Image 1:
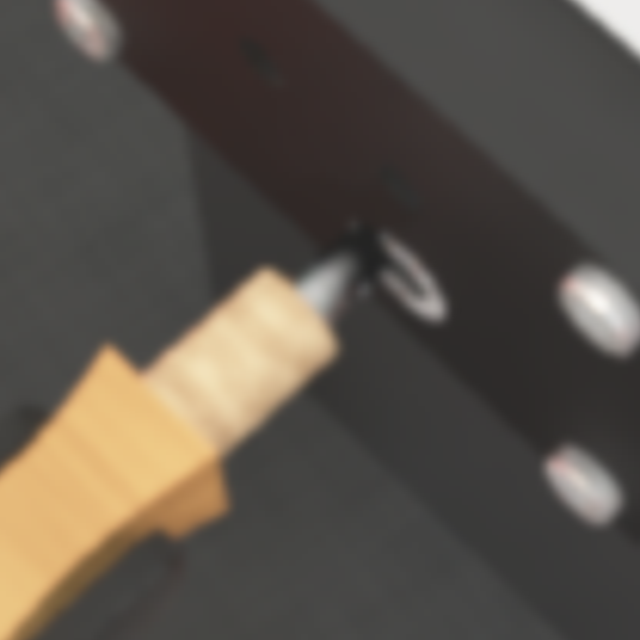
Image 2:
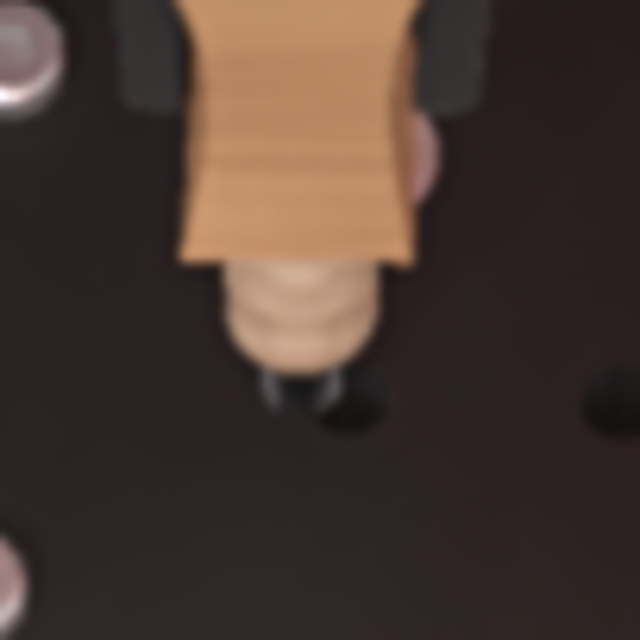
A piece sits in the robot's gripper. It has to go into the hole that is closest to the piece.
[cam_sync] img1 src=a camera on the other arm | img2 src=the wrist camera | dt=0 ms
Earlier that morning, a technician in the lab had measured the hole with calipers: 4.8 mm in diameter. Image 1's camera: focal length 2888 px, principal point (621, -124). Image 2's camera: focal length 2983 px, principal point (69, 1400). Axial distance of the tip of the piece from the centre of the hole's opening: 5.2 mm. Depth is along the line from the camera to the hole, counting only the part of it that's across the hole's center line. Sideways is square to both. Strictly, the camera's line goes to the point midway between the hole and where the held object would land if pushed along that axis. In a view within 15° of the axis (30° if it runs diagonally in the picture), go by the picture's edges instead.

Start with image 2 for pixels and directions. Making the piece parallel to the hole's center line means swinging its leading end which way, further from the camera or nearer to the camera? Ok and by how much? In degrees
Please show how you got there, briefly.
If it were straight, the piece would be seen about 31° from end-on
It's seen about 31° from end-on
Its tail end leans 31 - 31 = 0°
Answer: 0 degrees

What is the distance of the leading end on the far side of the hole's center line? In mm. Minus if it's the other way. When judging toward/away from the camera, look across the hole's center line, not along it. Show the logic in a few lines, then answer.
Image 2: leading end at (301, 385), hole at (350, 397)
Image 1: leading end at (376, 242), hole at (401, 189)
Let g be the gap along the axis, d the offset away from image 2's camera, and s the offset to the right in image 2
s ≈ -2.8 mm
In image 2 it looks 0.7 mm out along the axis: 0.51 g + 0.86 d + 0.01 s = 0.7
In image 1 it looks 4.0 mm out along the axis: 0.95 g + 0.28 d + 0.11 s = 4.0
Solving: g = 5.2 mm, d = -2.2 mm
Answer: -2.2

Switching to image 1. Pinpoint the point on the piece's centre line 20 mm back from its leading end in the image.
(175, 422)

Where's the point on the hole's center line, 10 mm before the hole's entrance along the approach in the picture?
(305, 274)

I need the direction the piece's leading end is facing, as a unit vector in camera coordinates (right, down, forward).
[0.69, -0.59, 0.42]

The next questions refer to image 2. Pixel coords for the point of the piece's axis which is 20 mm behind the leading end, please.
(302, 168)

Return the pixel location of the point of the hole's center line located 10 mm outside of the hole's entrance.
(353, 299)

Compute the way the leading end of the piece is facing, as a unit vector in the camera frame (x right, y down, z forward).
[0.08, 0.21, 0.97]

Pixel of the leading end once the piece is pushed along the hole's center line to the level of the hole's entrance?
(301, 433)

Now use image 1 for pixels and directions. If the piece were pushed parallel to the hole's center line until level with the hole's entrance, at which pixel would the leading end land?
(425, 198)

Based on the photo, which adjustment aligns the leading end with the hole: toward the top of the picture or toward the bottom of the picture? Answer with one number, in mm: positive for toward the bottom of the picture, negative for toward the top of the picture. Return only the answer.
-1.8

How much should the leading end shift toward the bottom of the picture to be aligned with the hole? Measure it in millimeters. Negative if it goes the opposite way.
-1.8
